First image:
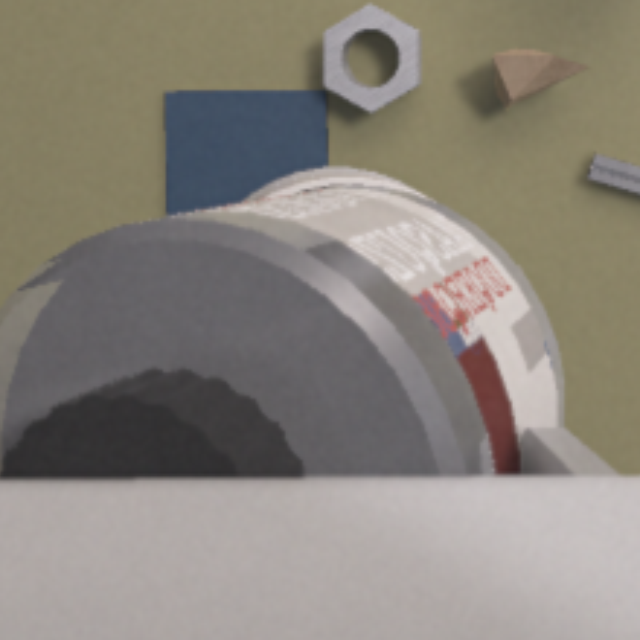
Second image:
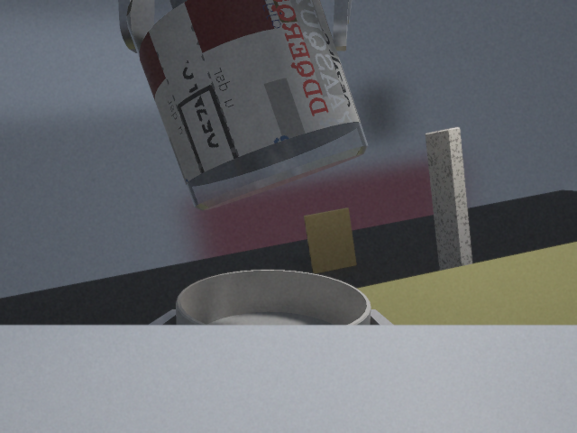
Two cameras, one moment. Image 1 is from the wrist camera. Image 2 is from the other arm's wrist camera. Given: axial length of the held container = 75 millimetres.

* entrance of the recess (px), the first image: [346, 352]
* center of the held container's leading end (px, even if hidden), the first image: [366, 383]
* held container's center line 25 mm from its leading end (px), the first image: [309, 423]
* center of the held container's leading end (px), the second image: [283, 182]
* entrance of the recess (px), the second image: [274, 295]
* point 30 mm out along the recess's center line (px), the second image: [277, 209]
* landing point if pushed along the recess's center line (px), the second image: [279, 292]
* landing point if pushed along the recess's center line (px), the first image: [352, 336]

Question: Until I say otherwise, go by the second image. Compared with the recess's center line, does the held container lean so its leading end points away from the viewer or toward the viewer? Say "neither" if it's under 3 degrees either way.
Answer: toward

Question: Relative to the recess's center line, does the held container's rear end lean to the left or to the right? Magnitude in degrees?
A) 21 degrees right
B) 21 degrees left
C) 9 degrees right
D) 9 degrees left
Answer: B

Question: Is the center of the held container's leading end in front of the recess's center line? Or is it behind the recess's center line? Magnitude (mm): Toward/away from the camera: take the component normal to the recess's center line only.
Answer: behind, 2.9 mm

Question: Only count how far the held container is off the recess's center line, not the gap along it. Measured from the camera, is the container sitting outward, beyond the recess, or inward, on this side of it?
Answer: Outward

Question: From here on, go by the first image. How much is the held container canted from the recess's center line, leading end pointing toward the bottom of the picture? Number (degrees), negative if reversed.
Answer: 0
